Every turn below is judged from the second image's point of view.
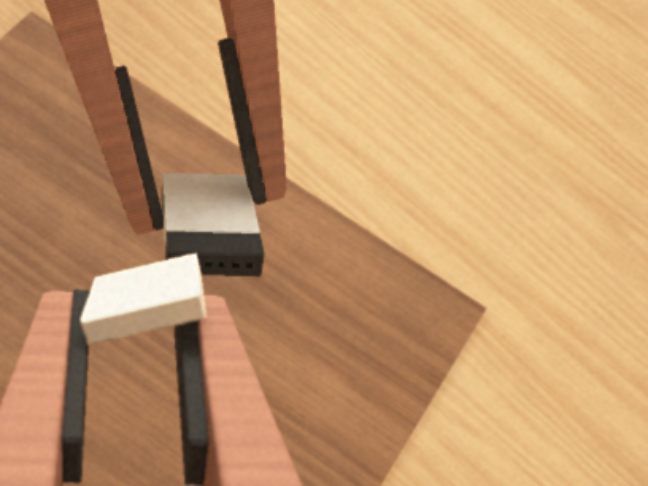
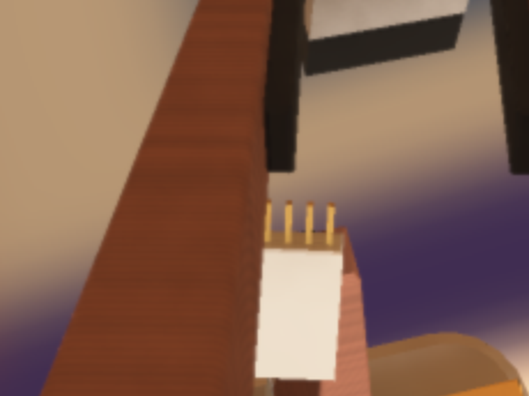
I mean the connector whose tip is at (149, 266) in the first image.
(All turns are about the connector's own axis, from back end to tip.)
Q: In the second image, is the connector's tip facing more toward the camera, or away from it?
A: toward

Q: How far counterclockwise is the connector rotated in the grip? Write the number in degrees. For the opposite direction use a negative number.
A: -16
